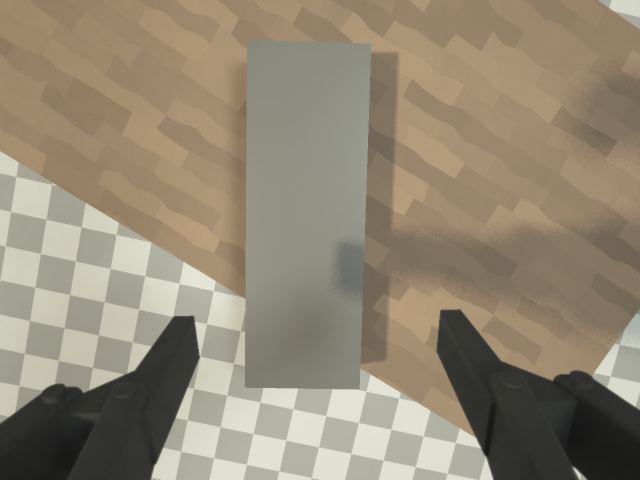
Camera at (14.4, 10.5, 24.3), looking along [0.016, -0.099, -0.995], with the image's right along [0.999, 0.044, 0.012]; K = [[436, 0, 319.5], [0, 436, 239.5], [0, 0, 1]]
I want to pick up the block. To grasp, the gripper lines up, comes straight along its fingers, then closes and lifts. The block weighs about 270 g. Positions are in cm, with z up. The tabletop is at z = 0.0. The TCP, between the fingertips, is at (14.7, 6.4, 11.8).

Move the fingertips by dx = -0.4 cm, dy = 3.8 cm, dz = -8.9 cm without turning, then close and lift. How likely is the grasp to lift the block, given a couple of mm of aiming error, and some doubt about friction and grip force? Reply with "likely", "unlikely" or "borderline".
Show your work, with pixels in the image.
Open fingertips: (239, 202) and (384, 198)
Their height above the table: 2.9 cm
Way in: clear.
The fingers overlap it by 0.4 cm from their tips.
Width at the pads: 5.7 cm
Once gripped, the pads press on it head-on.
Weight: about 270 g
Center of mass: (306, 220)
The pads can hold that.
Answer: likely

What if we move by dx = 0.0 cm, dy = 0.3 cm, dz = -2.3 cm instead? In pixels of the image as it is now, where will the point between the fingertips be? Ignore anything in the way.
(318, 306)

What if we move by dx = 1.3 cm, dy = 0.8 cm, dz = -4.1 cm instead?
(351, 281)
